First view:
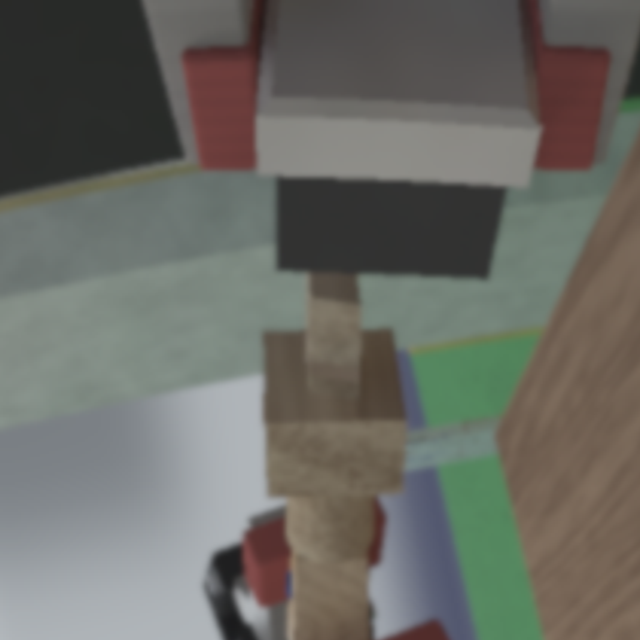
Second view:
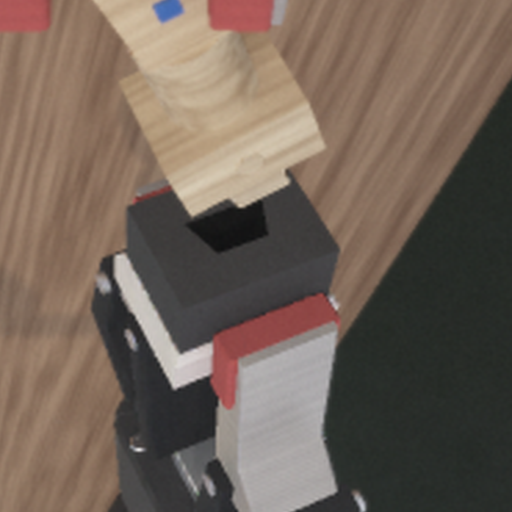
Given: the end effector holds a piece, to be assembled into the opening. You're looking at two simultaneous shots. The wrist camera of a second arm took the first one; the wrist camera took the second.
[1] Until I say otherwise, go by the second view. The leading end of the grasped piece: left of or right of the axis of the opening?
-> right
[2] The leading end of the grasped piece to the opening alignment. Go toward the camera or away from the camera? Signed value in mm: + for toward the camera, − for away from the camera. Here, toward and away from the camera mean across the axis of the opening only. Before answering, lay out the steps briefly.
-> The second view: tip at (256, 181), opening at (233, 227)
The first view: tip at (333, 279), opening at (383, 175)
Let g be the gap along the axis, d the offset away from the second view's camera, and s the offset to the right in the second view
s ≈ 2.6 mm
In the second view it looks 6.9 mm out along the axis: 0.57 g + 0.82 d - 0.01 s = 6.9
In the first view it looks 12.6 mm out along the axis: 0.69 g - 0.44 d - 0.58 s = 12.6
Solving: g = 17.9 mm, d = -4.0 mm
=> -4.0
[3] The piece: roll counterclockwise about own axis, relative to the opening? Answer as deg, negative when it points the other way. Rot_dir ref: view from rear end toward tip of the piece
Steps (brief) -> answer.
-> Across its tip, its midline runs from (223, 198) to (290, 164)
Matched to the opening, that would run from (224, 200) to (288, 162)
So it's rolled about 4° clockwise
=> -4
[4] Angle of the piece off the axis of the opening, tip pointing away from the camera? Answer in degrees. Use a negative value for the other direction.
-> +10
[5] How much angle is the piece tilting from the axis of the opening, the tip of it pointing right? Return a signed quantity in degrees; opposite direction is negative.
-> +17
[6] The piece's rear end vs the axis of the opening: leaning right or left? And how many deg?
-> left, 17°
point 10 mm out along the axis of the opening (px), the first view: (378, 236)
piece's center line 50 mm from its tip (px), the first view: (329, 589)
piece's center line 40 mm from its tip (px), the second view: (174, 21)
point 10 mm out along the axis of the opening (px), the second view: (237, 189)
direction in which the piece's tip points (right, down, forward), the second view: [0.35, 0.23, 0.91]
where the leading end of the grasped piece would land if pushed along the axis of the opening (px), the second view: (246, 250)
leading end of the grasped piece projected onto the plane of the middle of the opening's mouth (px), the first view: (338, 173)
